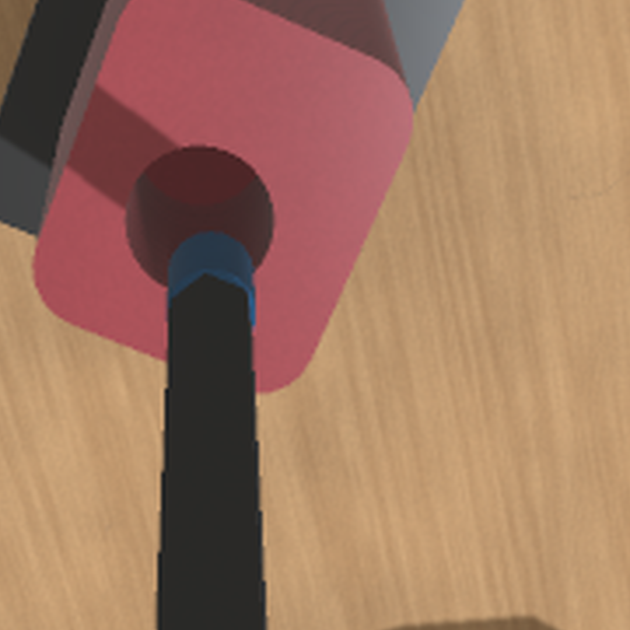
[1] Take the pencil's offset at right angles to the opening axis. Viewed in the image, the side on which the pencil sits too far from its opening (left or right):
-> Right
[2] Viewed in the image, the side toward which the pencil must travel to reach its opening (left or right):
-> Left
